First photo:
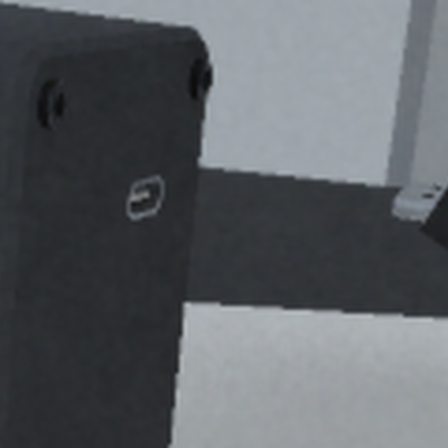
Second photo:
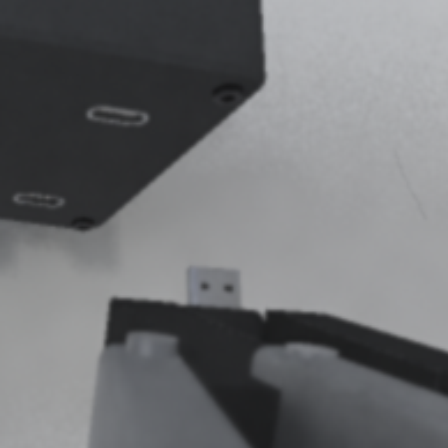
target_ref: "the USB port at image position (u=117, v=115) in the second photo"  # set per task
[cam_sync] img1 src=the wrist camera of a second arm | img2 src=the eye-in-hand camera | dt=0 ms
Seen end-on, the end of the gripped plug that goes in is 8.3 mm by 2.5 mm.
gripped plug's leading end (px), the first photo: [402, 198]
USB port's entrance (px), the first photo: [145, 197]
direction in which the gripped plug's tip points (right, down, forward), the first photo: [-0.92, -0.23, 0.32]
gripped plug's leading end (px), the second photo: [212, 269]
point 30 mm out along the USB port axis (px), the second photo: [119, 289]
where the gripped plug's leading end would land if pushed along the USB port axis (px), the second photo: [207, 123]
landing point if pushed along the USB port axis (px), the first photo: [193, 166]
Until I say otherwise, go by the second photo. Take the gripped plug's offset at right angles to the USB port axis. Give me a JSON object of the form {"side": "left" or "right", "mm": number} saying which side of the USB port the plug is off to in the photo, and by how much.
{"side": "right", "mm": 14}
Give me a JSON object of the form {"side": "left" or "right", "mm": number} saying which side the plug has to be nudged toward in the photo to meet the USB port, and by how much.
{"side": "left", "mm": 14}
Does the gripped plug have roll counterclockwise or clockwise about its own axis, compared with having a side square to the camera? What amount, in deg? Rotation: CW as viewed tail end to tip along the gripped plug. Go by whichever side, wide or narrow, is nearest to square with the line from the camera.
clockwise, 22.2°
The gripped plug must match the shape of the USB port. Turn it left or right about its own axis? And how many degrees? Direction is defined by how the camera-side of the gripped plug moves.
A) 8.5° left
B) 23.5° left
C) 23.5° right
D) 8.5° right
D
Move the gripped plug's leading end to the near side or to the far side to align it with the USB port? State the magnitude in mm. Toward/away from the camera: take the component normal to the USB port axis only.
near side, 5 mm
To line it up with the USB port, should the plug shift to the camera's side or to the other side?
the camera's side
